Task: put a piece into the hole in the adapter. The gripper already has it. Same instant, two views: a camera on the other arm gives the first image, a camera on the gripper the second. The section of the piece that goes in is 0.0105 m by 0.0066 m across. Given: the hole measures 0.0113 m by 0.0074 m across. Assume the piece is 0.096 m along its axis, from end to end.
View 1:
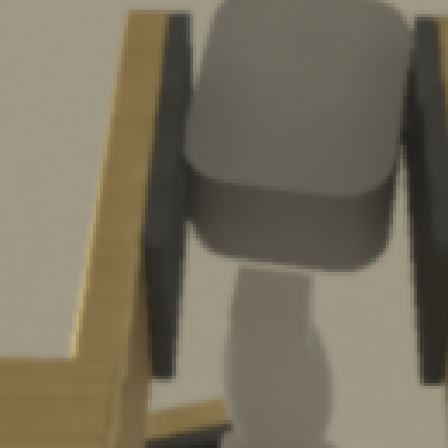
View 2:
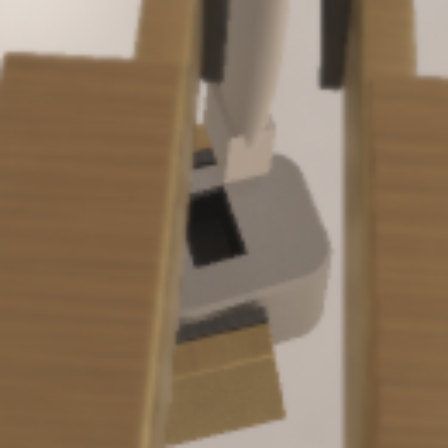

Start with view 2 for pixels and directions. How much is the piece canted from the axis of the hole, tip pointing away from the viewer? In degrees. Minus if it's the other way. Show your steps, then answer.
If it were straight, the piece would be seen about 35° from end-on
It's seen about 36° from end-on
Its rear end leans 36 - 35 = 1° away from the viewer, so its tip points toward the viewer
Answer: -1
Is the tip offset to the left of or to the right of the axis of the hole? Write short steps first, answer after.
Tip at (235, 148), hole at (209, 225)
Gap along the axis ≈ 26.3 mm
Pushed straight in, it lands at (226, 252)
Its miss has a component of 18.7 px to the right
Scale that way ≈ 6.45 px/mm
Offset = 18.7 / 6.45 = 2.9 mm
Answer: Right
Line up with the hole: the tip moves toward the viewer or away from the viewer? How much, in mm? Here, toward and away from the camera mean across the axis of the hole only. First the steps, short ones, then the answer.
View 2: tip at (235, 148), hole at (209, 225)
View 1: tip at (271, 290), hole at (307, 189)
Let g be the gap along the axis, d the offset away from view 2's camera, and s the offset to the right in view 2
s ≈ 2.9 mm
In view 2 it looks 10.4 mm out along the axis: 0.54 g + 0.84 d - 0.01 s = 10.4
In view 1 it looks 13.4 mm out along the axis: 0.57 g - 0.18 d - 0.8 s = 13.4
Solving: g = 26.2 mm, d = -4.4 mm
Answer: Away, 4.4 mm
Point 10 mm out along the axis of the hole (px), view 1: (307, 235)
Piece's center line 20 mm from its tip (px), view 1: (275, 359)
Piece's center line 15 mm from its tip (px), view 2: (244, 81)
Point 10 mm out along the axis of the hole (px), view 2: (212, 187)
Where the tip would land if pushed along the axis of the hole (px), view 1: (267, 176)
